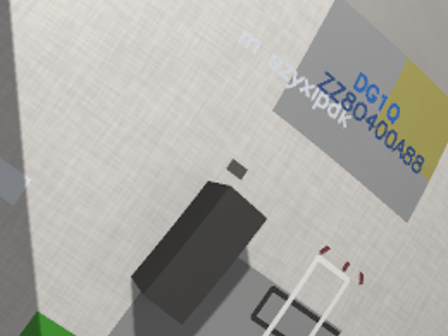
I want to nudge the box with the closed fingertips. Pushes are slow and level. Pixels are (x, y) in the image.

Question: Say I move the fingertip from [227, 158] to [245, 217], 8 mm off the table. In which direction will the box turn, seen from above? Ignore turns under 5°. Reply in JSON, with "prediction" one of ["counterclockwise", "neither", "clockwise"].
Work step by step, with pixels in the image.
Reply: In the image, it goes mostly down.
The center of mass is at [196, 249]. Projected to the push's height, it's at [191, 246].
The push's line passes right of the center of mass.
Pushing down, right of the center of mass, turns it clockwise.
Answer: {"prediction": "clockwise"}
